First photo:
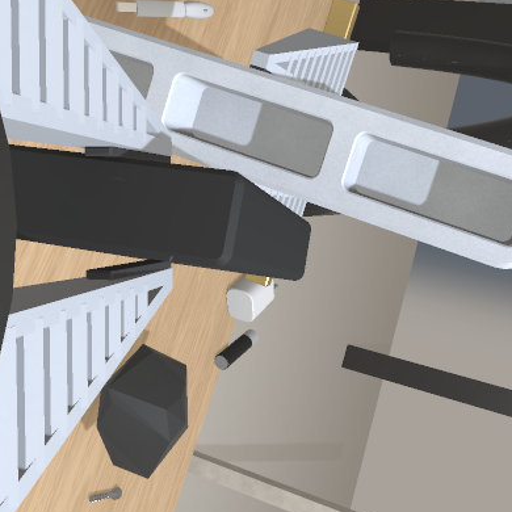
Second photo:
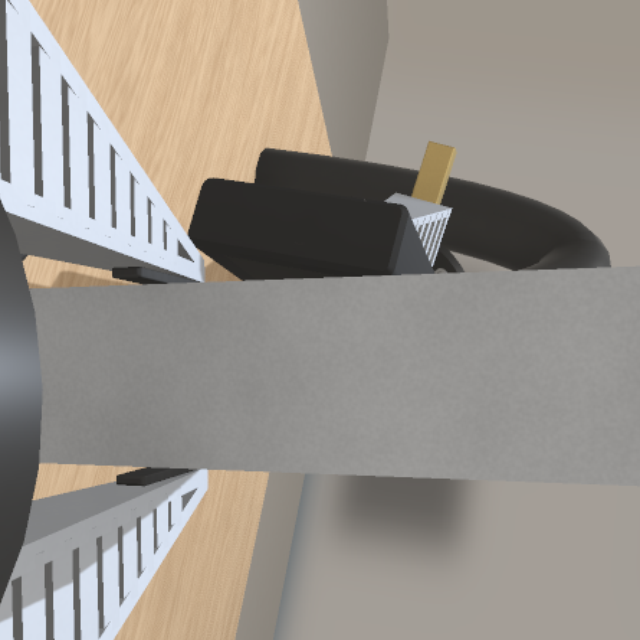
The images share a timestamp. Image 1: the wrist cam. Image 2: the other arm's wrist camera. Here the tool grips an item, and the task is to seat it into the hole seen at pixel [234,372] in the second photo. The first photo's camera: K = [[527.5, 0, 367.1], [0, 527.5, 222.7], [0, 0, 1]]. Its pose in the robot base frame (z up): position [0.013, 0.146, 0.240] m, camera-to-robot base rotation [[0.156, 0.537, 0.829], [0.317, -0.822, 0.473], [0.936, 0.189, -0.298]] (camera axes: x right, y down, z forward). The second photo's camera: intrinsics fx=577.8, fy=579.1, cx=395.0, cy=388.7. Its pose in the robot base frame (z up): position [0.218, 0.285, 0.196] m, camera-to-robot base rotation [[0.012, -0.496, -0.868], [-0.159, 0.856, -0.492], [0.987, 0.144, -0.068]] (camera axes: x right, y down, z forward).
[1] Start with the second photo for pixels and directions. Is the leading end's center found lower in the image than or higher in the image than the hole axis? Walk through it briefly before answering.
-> Leading end at (291, 223), hole at (234, 372)
Gap along the axis ≈ 10.8 mm
Pushed straight in, it lands at (269, 209)
Its miss has a component of 166.2 px up in the image
Scale that way ≈ 5.08 px/mm
Offset = 166.2 / 5.08 = 32.7 mm
Answer: higher
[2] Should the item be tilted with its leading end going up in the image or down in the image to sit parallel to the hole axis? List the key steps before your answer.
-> Leading end at (291, 223)
30 mm back along its center line: (335, 272)
If it were straight, that would be at (335, 250)
The difference has a component of 21.2 px down in the image
At about 3.84 px/mm, that's 21.2 / 3.84 = 5.5 mm
Its back end leans asin(5.5 / 30) = 11° that way, so its leading end points up in the image
Answer: down
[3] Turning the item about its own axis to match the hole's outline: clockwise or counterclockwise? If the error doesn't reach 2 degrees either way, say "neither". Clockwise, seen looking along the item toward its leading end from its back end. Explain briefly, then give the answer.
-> Across its leading end, its midline runs from (282, 253) to (299, 192)
Matched to the hole, that would run from (288, 254) to (293, 192)
So it's rolled about 12° counterclockwise
Answer: clockwise
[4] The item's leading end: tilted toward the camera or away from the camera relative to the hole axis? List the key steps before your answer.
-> Leading end at (291, 223)
30 mm back along its center line: (335, 272)
If it were straight, that would be at (335, 250)
The difference has a component of 6.3 px toward the camera
At about 3.59 px/mm, that's 6.3 / 3.59 = 1.8 mm
Its back end leans asin(1.8 / 30) = 3° that way, so its leading end points away from the camera
Answer: away
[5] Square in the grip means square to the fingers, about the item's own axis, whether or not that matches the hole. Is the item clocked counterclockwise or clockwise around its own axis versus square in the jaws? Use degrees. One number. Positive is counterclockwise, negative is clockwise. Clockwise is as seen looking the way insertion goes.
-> -7
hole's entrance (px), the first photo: (244, 124)
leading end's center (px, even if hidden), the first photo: (220, 239)
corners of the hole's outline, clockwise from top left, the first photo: (177, 71), (334, 122), (315, 180), (160, 127)
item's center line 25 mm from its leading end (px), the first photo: (178, 226)
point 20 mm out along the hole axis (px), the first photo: (212, 112)
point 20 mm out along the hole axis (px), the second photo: (275, 371)
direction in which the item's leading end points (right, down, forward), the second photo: [-0.21, -0.16, -0.96]
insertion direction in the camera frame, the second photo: [-0.21, 0.04, -0.98]
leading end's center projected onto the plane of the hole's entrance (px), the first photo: (236, 237)
